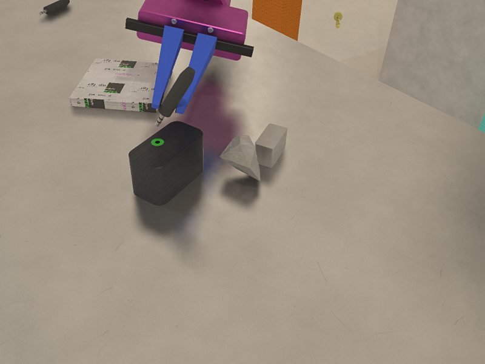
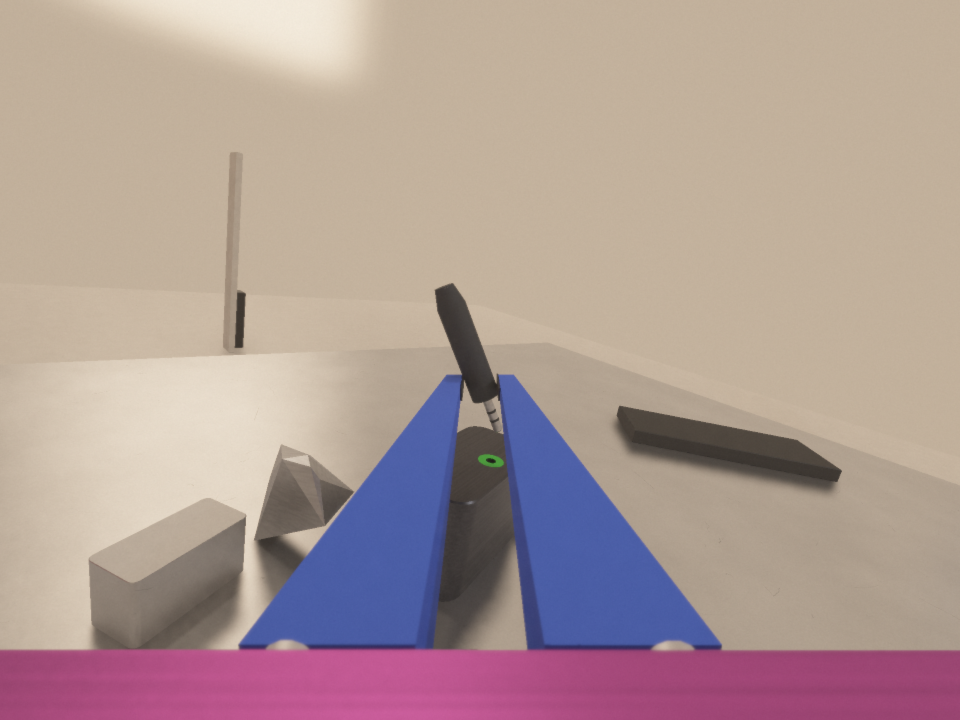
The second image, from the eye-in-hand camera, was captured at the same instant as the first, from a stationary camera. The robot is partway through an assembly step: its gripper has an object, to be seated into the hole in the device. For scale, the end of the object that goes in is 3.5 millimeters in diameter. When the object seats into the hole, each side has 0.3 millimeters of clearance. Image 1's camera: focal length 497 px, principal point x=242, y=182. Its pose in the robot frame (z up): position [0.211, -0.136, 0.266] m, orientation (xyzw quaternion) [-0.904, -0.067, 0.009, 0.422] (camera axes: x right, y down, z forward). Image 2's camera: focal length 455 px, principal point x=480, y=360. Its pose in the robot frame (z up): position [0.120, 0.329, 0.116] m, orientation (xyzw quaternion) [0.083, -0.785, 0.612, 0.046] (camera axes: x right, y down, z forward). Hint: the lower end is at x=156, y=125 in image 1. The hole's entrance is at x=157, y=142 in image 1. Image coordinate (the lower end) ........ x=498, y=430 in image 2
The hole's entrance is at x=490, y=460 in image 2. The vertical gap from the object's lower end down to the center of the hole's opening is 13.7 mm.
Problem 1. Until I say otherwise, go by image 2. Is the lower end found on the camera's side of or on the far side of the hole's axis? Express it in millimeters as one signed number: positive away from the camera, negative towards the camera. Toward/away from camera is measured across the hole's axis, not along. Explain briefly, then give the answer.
Image 2: lower end at x=498, y=430, hole at x=490, y=460
Image 1: lower end at x=156, y=125, hole at x=157, y=142
Let g be the gap along the axis, d the offset away from image 2's camera, and s the offset to the right in image 2
s ≈ 0.6 mm
In image 2 it looks 11.2 mm out along the axis: 0.9 g + 0.44 d = 11.2
In image 1 it looks 12.7 mm out along the axis: 0.82 g - 0.54 d + 0.2 s = 12.7
Solving: g = 13.7 mm, d = -2.5 mm
Answer: -2.5
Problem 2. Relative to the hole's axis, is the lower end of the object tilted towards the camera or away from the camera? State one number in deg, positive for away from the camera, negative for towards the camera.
5
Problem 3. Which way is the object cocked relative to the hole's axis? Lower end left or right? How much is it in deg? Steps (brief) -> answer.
Lower end at x=498, y=430
50 mm back along its center line: x=449, y=302
If it were straight, that would be at x=525, y=295
The difference has a component of 72.6 px left
At about 2.94 px/mm, that's 72.6 / 2.94 = 24.7 mm
Its top leans asin(24.7 / 50) = 30° that way, so its lower end points right
Answer: 30° right
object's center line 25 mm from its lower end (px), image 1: x=171, y=101
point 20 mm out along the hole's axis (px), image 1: x=155, y=120
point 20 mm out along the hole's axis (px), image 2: x=500, y=412
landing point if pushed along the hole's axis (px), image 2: x=491, y=464
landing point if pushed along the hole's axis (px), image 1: x=157, y=140
